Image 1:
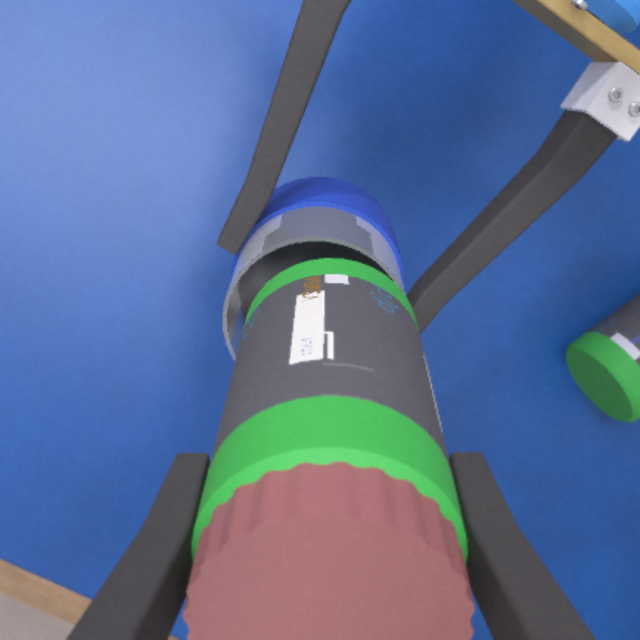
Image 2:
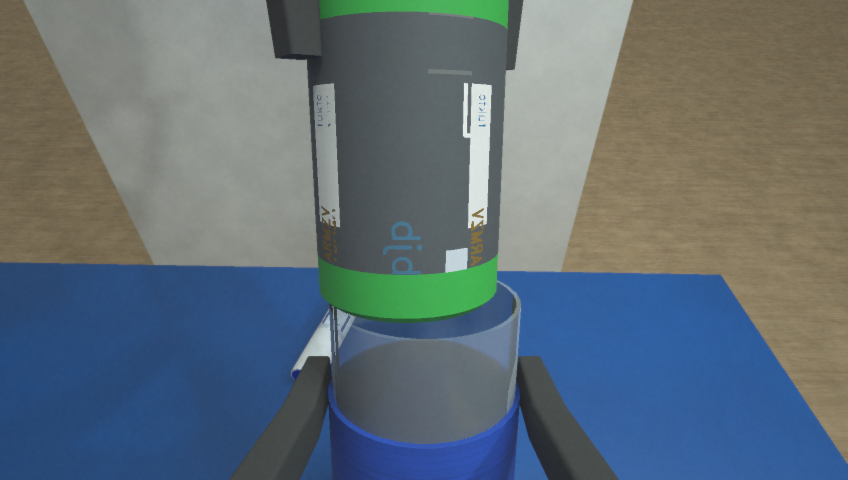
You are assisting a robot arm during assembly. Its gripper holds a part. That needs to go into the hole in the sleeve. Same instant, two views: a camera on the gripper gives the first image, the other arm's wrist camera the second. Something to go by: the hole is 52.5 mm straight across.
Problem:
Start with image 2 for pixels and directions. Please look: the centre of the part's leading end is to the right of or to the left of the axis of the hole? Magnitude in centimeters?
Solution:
0.47 cm left
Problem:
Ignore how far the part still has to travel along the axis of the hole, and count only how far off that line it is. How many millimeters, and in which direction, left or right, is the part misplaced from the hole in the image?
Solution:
4.7 mm, left
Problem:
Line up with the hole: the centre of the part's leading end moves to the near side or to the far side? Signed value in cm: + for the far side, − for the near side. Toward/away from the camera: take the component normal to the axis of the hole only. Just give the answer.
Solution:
0.06
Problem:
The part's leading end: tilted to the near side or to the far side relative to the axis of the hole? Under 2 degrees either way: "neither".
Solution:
neither
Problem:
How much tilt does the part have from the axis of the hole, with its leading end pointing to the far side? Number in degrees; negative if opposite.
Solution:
-1
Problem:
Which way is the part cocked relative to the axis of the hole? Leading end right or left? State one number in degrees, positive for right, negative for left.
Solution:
0
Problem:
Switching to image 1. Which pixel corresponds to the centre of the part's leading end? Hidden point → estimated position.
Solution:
[330, 334]
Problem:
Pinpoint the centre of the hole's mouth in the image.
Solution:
[316, 325]
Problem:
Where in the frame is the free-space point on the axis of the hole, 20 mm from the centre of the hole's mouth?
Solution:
[314, 359]
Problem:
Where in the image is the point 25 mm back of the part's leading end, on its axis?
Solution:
[330, 381]
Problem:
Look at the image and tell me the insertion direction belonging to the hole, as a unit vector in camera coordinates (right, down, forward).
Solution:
[0.00, -0.40, 0.92]
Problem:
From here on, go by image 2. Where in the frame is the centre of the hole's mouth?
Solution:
[424, 296]
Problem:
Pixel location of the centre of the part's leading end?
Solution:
[408, 289]
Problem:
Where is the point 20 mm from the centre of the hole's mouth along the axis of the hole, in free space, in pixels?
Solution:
[425, 230]
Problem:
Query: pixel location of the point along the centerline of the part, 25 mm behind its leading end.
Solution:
[408, 204]
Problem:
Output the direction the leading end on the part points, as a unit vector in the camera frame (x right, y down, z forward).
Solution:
[0.00, 0.97, 0.24]
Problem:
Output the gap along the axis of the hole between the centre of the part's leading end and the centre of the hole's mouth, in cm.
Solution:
0.24
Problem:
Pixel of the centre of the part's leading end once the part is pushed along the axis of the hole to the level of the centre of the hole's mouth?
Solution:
[408, 297]
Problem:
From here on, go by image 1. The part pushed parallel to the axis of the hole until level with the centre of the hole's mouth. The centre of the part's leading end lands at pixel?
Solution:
[330, 331]
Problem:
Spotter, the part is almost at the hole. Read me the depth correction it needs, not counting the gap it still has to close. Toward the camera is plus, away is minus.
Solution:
+1.9 mm
